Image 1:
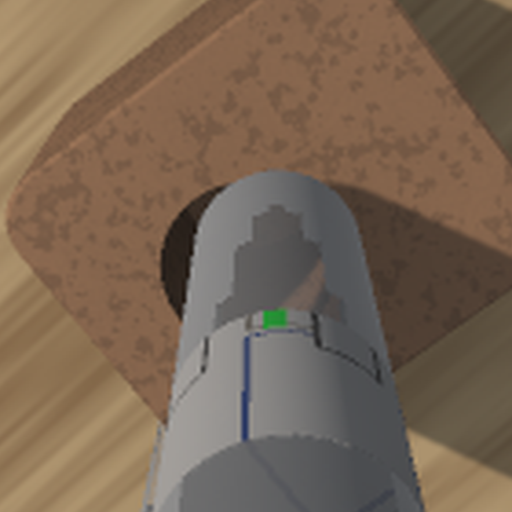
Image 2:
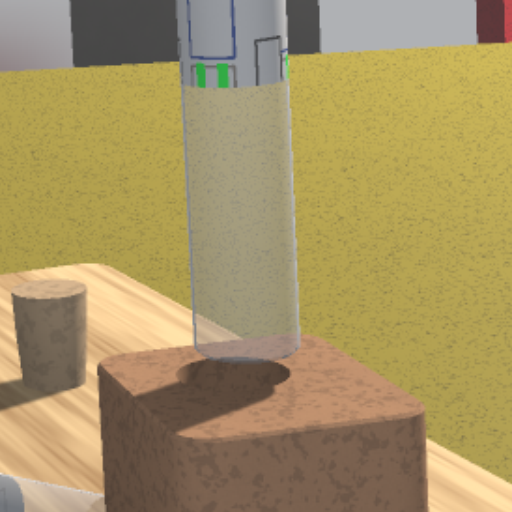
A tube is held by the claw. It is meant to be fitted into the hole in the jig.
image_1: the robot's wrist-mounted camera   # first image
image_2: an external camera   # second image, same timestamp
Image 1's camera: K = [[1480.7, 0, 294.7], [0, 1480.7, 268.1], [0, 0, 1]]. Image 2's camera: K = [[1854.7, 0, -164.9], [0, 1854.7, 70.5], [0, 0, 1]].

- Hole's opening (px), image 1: [248, 267]
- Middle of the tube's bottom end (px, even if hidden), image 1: [277, 249]
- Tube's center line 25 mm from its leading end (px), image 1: [280, 311]
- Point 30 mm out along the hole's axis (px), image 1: [245, 343]
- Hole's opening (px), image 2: [232, 373]
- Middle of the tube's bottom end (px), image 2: [247, 349]
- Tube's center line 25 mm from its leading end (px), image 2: [241, 231]
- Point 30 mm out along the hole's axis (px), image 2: [226, 233]
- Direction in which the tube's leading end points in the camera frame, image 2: [0.08, 0.99, 0.13]
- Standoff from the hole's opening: 6.6 mm
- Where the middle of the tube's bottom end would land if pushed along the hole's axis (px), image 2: [248, 380]
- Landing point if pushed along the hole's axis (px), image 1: [277, 235]
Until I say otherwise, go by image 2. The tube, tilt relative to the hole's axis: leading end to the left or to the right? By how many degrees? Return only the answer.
0°
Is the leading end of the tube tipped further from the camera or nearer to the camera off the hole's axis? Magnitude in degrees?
0°
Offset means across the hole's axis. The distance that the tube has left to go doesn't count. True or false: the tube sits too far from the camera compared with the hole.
False
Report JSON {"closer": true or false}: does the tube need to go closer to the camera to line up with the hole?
{"closer": false}
